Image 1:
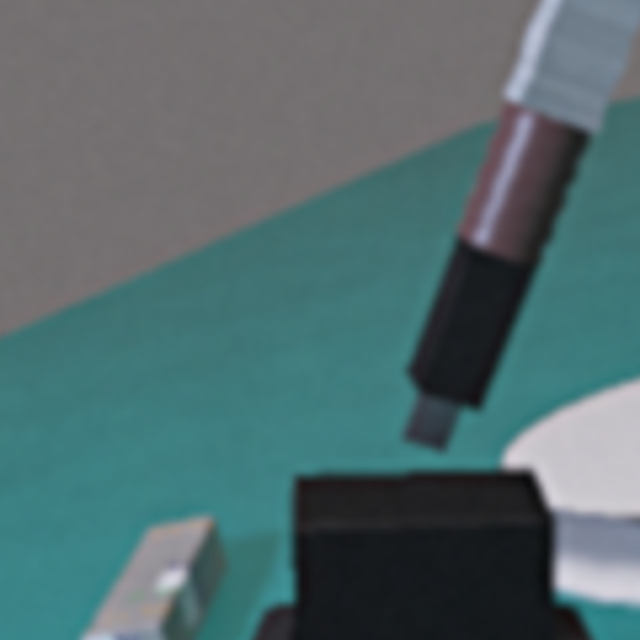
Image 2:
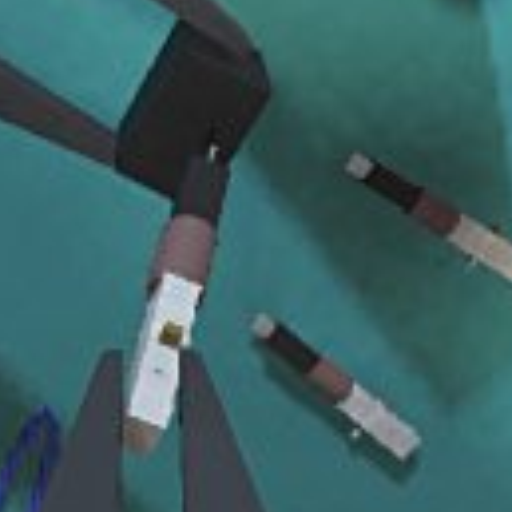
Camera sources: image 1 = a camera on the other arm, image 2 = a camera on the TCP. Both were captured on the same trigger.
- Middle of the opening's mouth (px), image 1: (413, 485)
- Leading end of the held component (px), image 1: (422, 445)
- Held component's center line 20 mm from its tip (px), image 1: (508, 224)
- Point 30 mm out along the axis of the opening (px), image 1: (407, 125)
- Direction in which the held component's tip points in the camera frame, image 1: [-0.35, 0.88, 0.33]
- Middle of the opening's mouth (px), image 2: (208, 139)
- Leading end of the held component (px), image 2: (210, 154)
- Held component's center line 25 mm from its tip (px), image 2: (179, 273)
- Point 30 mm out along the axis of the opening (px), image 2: (219, 221)
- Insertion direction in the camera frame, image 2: [0.02, -0.46, 0.89]
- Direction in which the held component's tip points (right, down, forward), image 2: [0.21, -0.70, 0.68]
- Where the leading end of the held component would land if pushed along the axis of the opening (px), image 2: (209, 146)
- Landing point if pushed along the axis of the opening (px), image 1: (422, 483)

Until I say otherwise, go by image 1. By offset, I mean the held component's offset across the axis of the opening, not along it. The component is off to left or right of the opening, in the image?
Right

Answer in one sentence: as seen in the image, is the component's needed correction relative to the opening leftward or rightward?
Its needed correction is leftward.

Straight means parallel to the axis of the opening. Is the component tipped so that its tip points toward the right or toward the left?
Its tip points toward the left.

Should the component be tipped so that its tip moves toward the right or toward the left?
Its tip should move toward the right.

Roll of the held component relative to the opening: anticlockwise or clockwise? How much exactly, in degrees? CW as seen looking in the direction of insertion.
Unclear from this view: probably between 5° clockwise and 28° anticlockwise. I'd look again from closer, or from another side.

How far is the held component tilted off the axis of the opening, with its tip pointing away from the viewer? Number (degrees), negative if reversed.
0

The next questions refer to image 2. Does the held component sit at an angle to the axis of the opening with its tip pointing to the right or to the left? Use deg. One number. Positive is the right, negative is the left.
13

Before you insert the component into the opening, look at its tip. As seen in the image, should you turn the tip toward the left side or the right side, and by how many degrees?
The left side, 13 degrees
